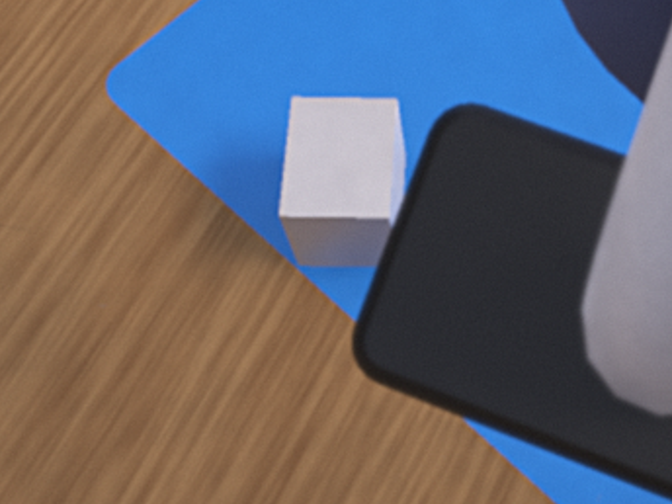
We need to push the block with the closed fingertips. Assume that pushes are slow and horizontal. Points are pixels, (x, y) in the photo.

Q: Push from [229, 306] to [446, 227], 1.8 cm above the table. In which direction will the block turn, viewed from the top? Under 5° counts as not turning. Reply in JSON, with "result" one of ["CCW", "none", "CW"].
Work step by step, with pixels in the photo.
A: In the photo, it goes mostly right.
The center of mass is at [346, 184].
The push's line passes below the center of mass.
Pushing right, below the center of mass, turns it counterclockwise.
Answer: {"result": "CCW"}
